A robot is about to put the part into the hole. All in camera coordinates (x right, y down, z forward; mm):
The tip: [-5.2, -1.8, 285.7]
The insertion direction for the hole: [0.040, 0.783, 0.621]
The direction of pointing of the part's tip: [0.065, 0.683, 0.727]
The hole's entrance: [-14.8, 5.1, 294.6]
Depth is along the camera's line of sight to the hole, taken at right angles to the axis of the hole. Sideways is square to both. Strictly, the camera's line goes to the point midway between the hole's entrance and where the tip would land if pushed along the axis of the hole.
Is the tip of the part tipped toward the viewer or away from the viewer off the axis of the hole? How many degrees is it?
away, 8 deg
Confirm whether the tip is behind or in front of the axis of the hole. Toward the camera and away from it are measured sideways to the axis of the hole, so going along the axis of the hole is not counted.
in front
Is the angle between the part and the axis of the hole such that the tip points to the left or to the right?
right
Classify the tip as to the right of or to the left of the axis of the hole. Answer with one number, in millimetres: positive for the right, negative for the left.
+10
